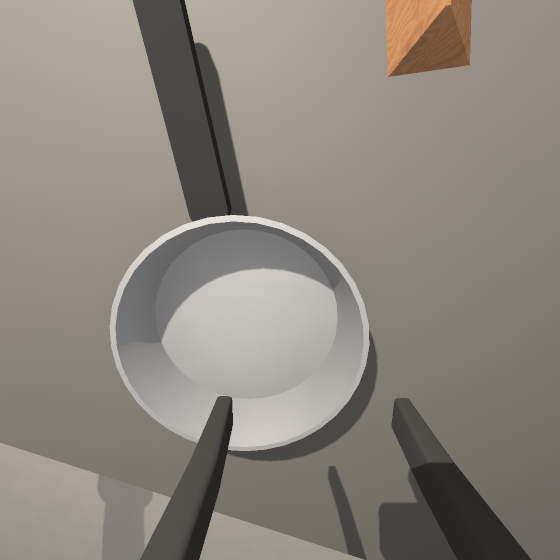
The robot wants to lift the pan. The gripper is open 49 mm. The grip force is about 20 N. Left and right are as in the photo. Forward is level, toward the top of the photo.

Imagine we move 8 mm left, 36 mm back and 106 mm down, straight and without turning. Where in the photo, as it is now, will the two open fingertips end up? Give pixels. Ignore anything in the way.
[246, 349] and [321, 350]

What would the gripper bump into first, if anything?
Nothing
